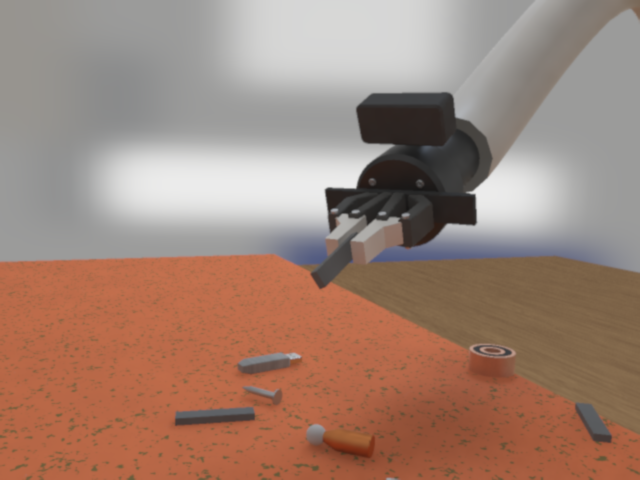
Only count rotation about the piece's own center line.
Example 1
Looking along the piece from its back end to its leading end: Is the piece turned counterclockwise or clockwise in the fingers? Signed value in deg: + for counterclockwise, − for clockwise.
-26
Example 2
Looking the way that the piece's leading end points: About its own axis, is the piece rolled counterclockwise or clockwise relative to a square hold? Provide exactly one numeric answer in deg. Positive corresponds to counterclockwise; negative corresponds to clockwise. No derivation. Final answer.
-26
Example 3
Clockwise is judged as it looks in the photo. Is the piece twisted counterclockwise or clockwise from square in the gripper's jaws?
counterclockwise
